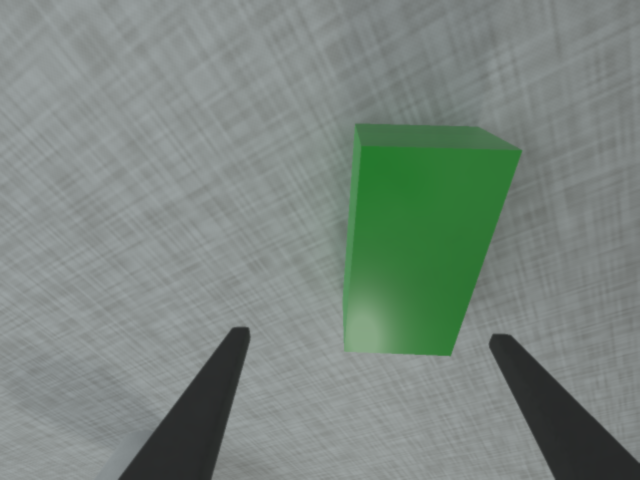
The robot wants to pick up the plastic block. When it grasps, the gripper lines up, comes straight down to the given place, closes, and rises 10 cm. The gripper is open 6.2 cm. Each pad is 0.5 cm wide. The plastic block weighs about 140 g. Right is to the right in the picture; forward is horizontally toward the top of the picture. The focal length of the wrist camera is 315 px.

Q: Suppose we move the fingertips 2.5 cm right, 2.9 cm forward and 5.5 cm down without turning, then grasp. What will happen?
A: It's held firmly, and lifts cleanly.

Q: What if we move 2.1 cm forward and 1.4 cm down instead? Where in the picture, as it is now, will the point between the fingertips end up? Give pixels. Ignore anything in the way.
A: [369, 240]

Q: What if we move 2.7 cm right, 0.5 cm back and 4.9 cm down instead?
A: [424, 250]
